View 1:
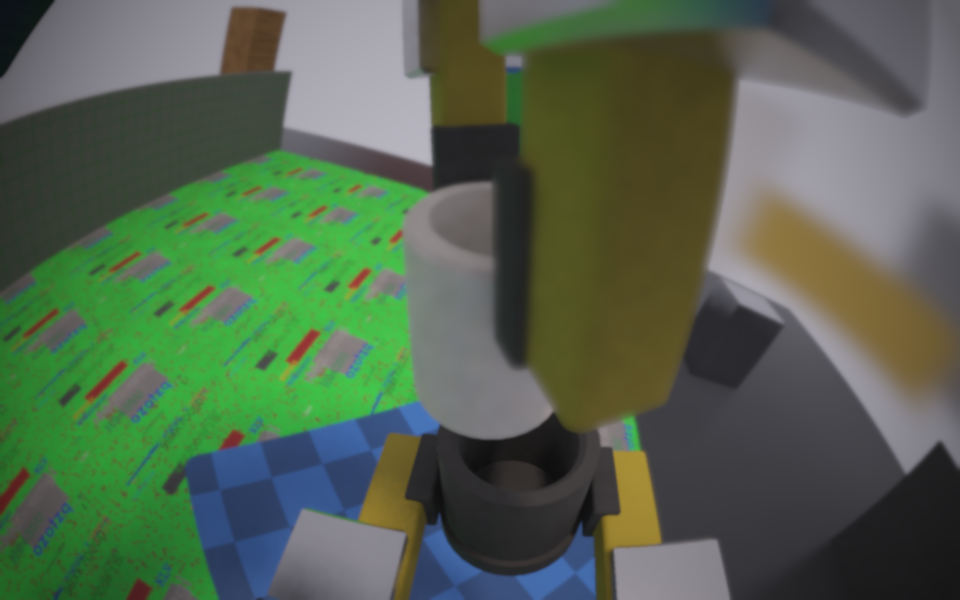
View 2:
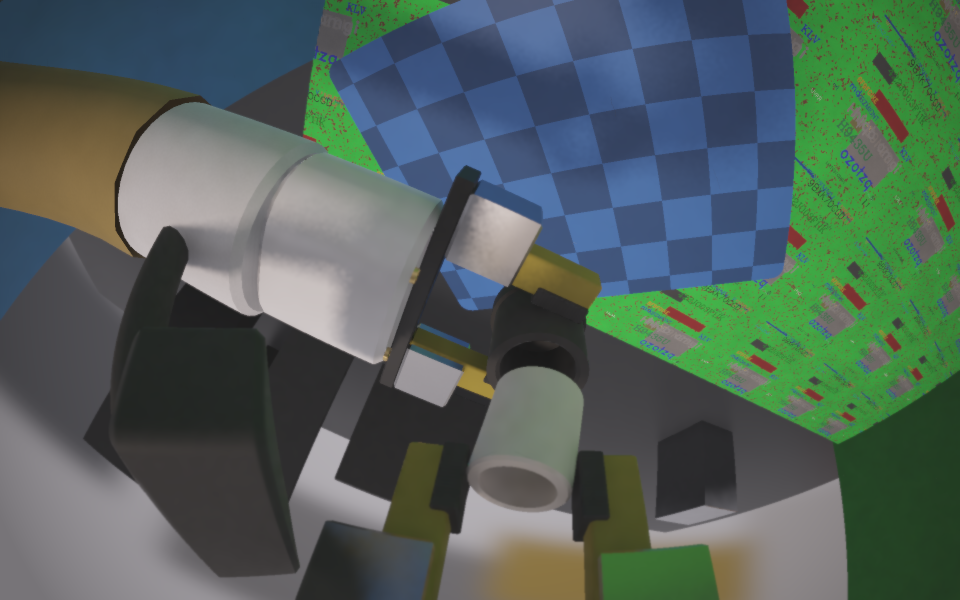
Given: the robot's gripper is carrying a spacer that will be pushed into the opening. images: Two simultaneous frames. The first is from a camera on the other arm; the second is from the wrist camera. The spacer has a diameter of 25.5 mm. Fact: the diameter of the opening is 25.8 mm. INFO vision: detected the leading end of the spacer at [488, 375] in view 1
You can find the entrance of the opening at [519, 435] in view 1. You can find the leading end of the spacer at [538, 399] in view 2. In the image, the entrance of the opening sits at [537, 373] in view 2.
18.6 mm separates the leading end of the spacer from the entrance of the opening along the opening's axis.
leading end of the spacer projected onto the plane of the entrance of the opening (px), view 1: [486, 443]
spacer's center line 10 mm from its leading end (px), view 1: [492, 333]
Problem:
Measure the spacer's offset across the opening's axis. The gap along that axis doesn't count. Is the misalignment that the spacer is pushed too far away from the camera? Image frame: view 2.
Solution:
No
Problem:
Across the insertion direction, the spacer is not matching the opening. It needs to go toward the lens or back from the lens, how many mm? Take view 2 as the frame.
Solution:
Back from the lens, 7.2 mm.
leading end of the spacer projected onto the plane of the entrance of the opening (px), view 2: [539, 357]
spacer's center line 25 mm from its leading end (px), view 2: [521, 472]
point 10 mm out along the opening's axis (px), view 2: [537, 395]
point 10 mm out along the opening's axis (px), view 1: [523, 402]
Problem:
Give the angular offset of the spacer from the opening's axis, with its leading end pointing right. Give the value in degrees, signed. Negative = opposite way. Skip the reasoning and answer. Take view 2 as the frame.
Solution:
9
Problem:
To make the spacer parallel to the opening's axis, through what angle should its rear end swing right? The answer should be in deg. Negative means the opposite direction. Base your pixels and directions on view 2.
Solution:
9
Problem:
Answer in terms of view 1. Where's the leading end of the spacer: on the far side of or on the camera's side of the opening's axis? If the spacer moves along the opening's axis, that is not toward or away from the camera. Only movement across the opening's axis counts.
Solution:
camera's side
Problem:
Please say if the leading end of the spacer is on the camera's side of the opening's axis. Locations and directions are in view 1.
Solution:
yes
